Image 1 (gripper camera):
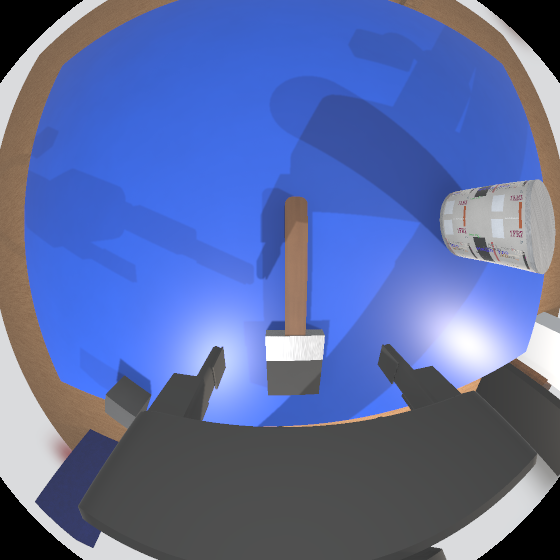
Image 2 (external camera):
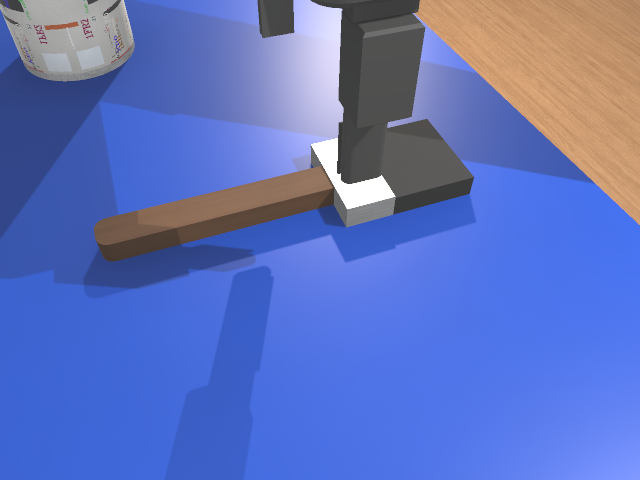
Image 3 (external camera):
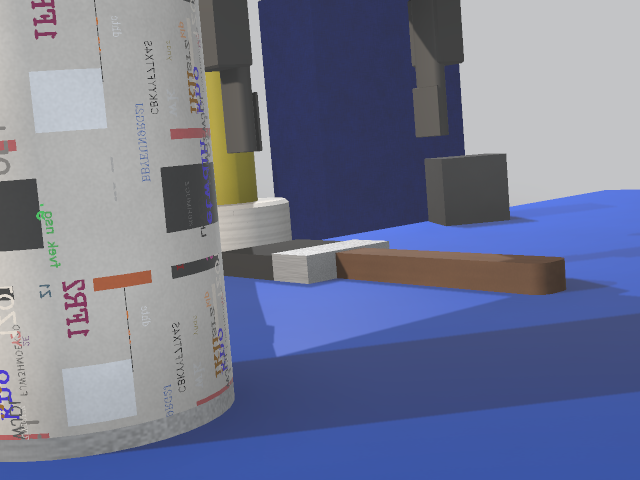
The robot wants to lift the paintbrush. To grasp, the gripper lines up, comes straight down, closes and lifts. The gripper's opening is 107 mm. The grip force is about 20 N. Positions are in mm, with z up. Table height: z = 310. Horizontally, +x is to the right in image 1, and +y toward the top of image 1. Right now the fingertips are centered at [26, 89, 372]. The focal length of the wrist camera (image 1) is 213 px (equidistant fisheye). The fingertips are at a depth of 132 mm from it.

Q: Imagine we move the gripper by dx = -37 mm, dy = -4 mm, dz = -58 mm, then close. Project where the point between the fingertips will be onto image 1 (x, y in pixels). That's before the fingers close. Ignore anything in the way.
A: [257, 328]

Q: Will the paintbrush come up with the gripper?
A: No.
